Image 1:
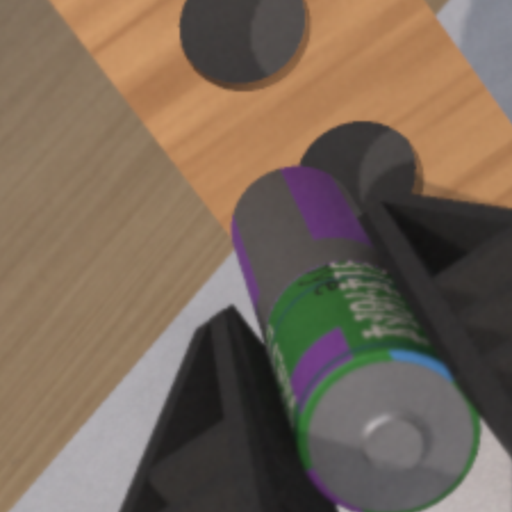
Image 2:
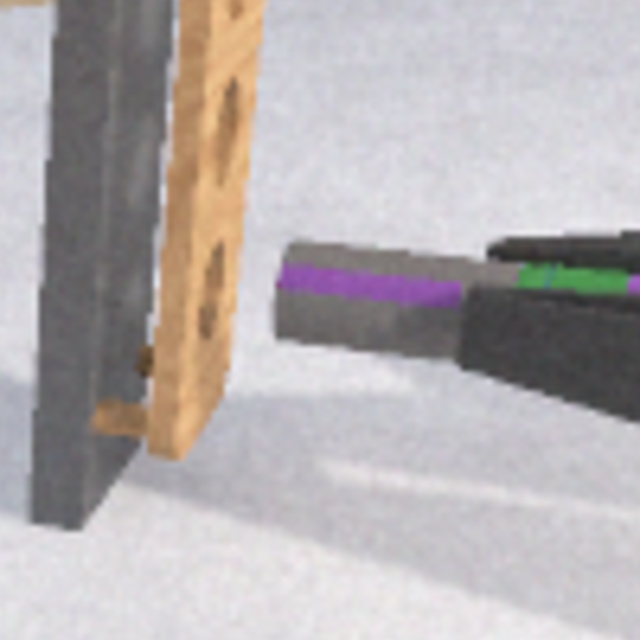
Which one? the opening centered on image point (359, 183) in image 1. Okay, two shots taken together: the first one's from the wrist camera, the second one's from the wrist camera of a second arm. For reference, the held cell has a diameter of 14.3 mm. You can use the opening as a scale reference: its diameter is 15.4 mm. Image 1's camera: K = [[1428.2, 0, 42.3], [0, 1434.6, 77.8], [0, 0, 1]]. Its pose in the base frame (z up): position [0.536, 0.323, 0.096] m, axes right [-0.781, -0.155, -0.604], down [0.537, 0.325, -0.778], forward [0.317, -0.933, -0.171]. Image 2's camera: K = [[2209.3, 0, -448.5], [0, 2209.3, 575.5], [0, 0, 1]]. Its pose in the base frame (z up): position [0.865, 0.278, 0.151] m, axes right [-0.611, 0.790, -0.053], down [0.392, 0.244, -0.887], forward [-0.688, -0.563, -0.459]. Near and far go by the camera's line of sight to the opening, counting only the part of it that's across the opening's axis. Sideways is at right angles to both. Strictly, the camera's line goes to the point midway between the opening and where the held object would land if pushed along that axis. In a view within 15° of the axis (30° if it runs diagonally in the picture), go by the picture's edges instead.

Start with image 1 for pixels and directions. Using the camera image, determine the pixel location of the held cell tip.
(294,226)

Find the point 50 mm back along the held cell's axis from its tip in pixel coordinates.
(390,437)

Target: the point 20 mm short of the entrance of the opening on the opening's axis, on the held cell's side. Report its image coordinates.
(396,240)

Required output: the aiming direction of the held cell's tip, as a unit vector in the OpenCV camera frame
[0.02, -0.23, 0.97]

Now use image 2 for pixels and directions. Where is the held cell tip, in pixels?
(282,290)

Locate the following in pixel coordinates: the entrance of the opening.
(212,291)

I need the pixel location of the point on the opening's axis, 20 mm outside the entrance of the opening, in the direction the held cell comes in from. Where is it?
(354,307)

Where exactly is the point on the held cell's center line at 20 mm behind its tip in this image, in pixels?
(432,307)

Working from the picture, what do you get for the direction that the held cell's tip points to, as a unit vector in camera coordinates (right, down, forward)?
[-0.88, -0.17, 0.44]

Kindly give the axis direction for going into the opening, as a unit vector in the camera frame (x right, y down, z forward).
[-0.88, -0.17, 0.44]

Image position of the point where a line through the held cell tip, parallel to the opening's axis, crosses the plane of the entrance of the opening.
(201,280)

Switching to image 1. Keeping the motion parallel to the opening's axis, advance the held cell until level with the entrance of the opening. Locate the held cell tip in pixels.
(280,195)

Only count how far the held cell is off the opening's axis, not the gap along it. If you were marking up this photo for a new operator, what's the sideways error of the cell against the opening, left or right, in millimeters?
Left, 8.9 mm

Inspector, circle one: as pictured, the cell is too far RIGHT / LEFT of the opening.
Left

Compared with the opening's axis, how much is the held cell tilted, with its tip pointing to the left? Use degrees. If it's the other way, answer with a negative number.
0.0

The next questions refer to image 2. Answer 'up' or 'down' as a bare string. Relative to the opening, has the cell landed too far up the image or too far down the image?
up
